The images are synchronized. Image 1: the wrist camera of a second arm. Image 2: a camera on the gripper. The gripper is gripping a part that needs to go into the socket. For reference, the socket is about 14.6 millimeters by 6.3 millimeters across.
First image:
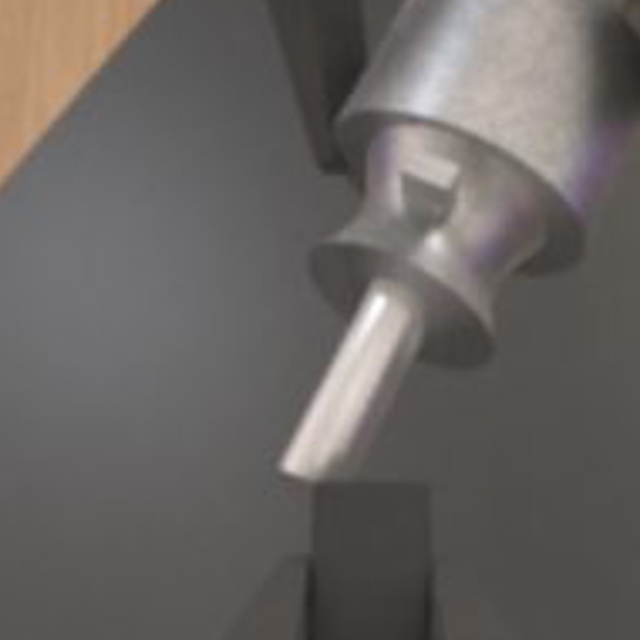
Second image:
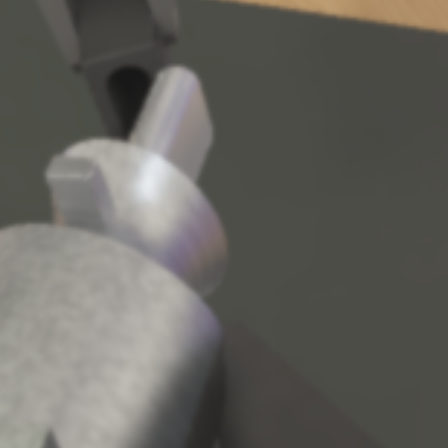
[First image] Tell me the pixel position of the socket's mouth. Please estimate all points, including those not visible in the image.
(374, 506)

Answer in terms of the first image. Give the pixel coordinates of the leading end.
(307, 494)

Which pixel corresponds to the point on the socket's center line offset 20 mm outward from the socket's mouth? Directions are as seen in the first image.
(377, 313)

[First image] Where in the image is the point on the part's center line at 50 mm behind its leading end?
(502, 100)

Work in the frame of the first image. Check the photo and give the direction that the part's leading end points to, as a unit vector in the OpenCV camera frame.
[-0.44, 0.77, -0.47]

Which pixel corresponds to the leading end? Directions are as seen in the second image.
(187, 104)

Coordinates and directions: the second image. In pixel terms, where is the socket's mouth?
(137, 106)

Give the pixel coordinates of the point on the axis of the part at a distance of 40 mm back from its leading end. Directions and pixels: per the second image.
(82, 358)

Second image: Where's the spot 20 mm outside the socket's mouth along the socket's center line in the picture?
(153, 214)

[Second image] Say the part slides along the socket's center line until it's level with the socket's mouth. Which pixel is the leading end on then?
(185, 97)

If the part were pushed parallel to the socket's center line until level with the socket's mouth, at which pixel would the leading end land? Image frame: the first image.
(306, 508)

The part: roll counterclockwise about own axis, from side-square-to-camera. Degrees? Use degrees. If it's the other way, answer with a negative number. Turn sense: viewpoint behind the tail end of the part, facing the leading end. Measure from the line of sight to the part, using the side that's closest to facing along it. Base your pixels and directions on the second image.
30

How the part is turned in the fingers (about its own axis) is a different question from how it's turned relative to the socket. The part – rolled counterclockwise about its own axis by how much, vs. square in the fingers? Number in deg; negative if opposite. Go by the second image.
18

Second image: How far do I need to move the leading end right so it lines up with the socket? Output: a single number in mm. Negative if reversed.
-6.8

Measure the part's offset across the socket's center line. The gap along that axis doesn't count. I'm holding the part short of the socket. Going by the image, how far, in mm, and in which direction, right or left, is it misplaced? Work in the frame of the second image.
6.8 mm, right

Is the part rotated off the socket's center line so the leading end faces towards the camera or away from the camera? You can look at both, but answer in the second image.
Towards

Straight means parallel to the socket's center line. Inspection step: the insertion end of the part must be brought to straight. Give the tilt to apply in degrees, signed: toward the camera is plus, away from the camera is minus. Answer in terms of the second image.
-2°

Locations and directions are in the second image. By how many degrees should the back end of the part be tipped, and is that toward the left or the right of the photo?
25°, toward the right.

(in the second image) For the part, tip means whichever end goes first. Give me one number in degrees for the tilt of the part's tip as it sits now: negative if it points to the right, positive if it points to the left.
-25°

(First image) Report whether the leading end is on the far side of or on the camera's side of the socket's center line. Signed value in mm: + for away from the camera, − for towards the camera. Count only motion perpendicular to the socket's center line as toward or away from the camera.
1.2
